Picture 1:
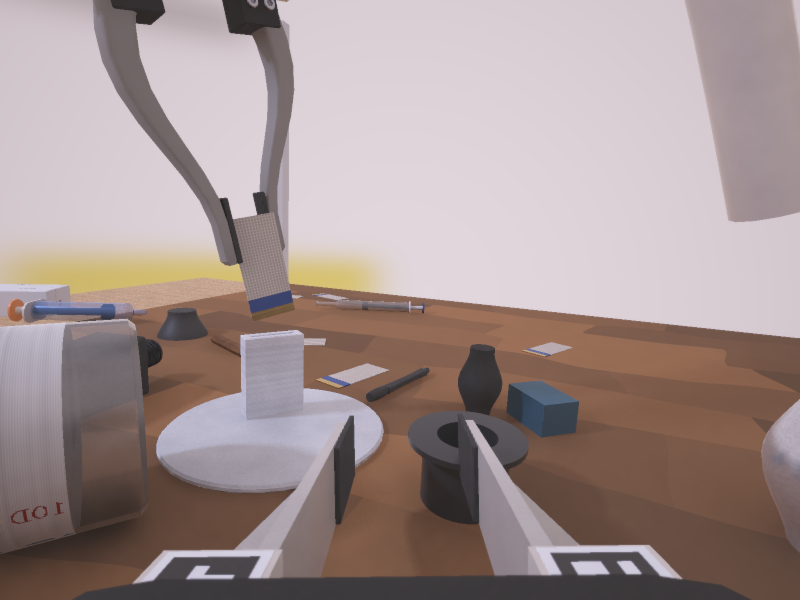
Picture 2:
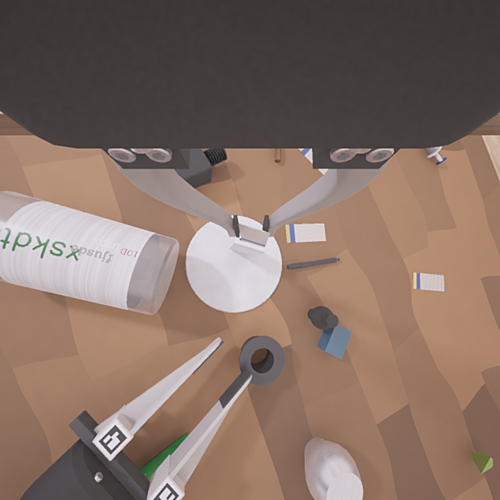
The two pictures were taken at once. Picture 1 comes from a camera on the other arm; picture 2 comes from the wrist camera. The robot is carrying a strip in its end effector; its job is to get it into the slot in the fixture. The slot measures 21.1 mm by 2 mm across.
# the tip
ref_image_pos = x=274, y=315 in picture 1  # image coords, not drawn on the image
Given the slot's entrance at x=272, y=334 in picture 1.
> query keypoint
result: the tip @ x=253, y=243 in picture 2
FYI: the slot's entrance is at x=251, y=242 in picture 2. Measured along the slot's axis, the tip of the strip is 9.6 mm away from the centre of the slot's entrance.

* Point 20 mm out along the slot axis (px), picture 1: x=272, y=292
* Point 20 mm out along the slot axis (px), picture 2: x=257, y=238
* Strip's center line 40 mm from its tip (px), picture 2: x=254, y=231
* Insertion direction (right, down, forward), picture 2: [-0.22, 0.10, 0.97]
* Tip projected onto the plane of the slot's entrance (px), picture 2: x=250, y=245
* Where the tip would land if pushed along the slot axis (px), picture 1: x=274, y=335

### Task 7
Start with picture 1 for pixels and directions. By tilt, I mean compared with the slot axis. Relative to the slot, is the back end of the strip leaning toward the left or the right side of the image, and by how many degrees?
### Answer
Toward the left side, 12 degrees

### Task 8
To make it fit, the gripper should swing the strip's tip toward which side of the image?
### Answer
Left

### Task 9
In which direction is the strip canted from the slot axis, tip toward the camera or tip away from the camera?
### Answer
Away

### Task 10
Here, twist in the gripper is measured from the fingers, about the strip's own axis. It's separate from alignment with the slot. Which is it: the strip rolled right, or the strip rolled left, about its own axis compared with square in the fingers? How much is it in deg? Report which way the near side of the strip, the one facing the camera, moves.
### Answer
Left, 18°

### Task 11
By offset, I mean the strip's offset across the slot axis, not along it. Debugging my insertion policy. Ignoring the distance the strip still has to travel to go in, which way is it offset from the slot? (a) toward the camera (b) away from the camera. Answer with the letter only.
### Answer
a

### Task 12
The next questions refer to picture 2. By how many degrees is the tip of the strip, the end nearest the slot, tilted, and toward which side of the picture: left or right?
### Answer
12° to the right
